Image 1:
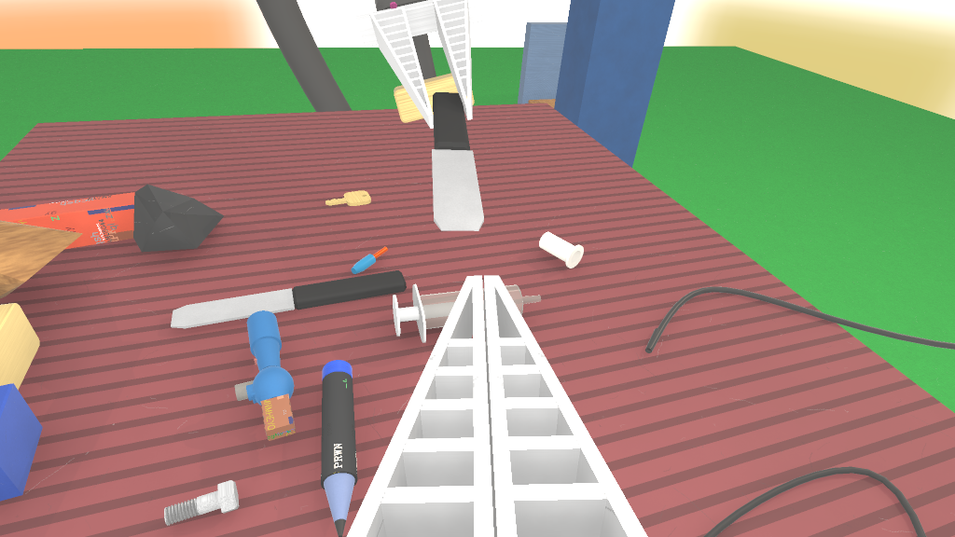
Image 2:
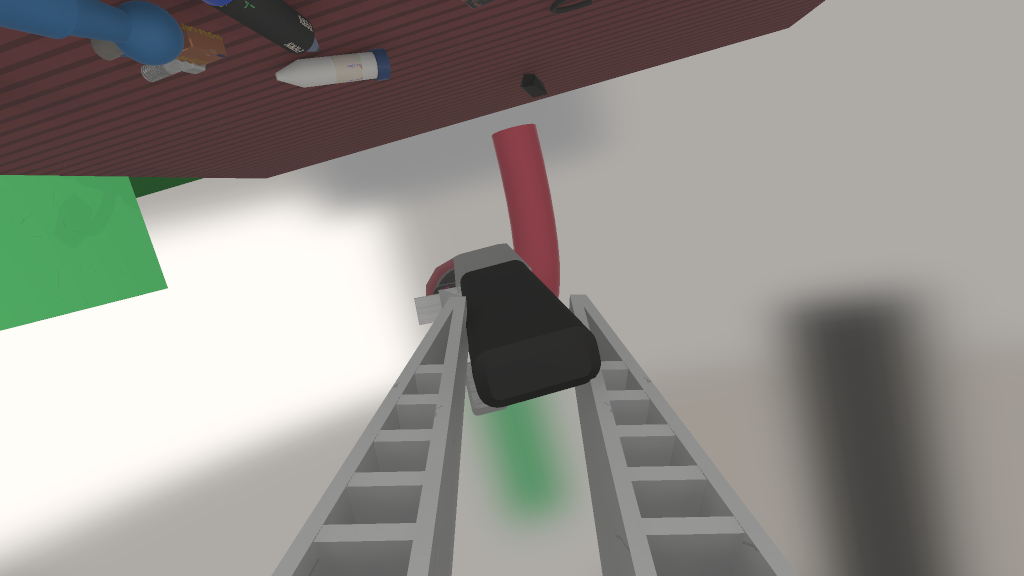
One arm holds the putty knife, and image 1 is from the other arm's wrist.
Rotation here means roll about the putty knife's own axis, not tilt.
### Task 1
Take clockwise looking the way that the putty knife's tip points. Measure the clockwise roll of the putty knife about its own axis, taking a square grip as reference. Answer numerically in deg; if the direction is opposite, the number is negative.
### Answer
-13
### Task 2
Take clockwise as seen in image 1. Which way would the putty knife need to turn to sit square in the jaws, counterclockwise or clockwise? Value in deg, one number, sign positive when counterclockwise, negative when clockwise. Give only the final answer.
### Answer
13
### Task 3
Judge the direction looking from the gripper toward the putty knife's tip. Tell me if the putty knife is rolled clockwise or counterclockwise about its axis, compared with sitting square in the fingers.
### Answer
counterclockwise
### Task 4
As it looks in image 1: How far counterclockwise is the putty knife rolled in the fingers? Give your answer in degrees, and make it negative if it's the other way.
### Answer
-13
